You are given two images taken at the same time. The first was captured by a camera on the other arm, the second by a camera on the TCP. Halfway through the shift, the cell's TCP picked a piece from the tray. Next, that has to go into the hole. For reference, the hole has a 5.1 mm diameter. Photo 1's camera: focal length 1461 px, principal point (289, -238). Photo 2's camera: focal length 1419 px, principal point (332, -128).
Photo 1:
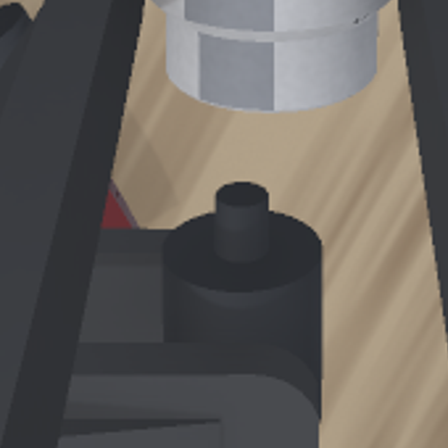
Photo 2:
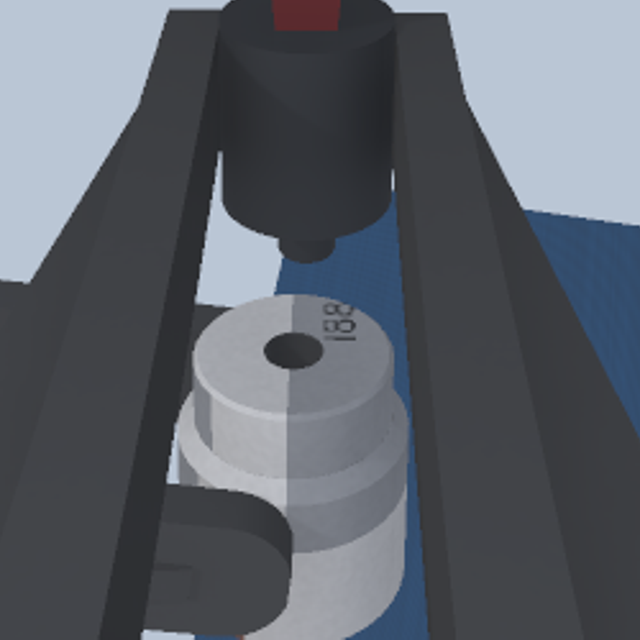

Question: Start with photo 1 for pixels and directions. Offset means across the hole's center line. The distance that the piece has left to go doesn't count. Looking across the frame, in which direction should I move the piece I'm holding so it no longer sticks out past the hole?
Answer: To the right.

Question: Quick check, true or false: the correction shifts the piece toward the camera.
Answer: True

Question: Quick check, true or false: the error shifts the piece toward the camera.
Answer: False
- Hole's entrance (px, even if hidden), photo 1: (271, 69)
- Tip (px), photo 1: (241, 194)
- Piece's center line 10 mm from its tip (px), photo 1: (242, 299)
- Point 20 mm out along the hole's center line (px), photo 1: (272, 285)
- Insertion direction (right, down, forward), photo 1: [0.00, -0.98, -0.20]
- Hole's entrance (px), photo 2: (293, 350)
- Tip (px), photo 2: (306, 248)
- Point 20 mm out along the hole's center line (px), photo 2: (294, 147)
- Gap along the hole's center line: 12 mm
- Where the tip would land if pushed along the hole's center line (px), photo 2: (305, 369)
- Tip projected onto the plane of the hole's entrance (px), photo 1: (240, 64)
